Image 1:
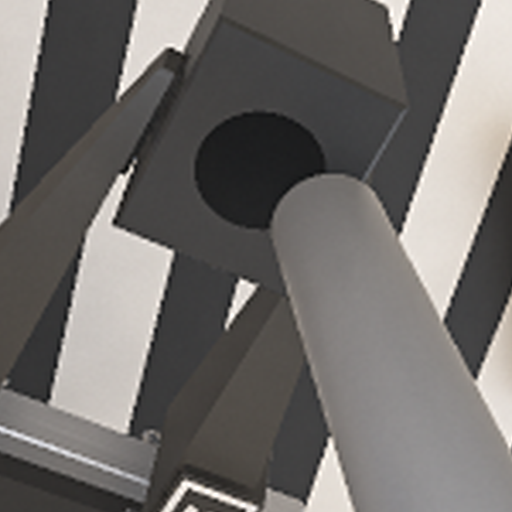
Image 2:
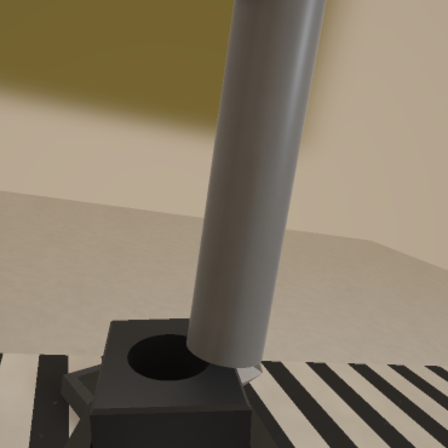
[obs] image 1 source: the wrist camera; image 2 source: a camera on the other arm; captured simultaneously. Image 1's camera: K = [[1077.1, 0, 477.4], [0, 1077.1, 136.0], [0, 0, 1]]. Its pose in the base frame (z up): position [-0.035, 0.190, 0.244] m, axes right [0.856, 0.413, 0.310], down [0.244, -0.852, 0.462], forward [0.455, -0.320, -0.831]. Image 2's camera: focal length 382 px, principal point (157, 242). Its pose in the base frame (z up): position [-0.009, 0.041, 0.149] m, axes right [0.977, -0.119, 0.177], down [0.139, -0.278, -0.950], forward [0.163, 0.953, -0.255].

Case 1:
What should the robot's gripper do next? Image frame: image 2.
Tilt the gripped peg's back end 7.6° to the left and 6.3° nearer to the camera, pivoting on its tip. Move the gripped peg 13 mm to the left and 1 mm further from the camera. Then slide it straight in.
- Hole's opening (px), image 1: (261, 171)
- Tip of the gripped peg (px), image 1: (327, 225)
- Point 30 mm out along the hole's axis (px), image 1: (249, 271)
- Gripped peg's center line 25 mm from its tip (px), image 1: (361, 308)
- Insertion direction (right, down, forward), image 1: [-0.14, -0.39, 0.91]
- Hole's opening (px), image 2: (169, 355)
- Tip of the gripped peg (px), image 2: (223, 348)
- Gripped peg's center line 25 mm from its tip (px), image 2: (240, 242)
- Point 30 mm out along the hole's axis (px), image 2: (166, 232)
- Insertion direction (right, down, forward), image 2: [0.03, 0.96, 0.27]
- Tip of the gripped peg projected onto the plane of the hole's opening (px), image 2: (223, 359)
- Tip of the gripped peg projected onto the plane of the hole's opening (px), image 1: (327, 217)
